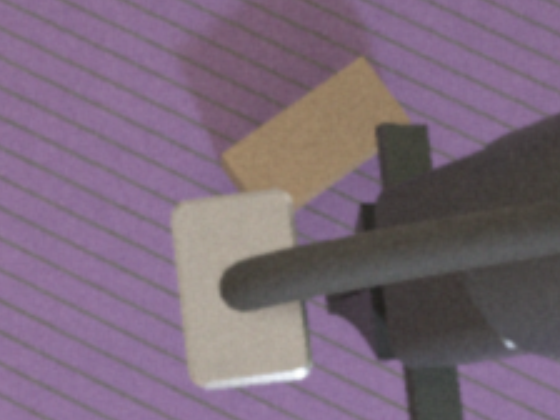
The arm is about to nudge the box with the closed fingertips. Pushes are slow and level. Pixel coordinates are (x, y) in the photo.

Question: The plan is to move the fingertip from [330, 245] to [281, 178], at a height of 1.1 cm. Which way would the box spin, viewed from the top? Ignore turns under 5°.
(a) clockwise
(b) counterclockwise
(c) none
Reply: a
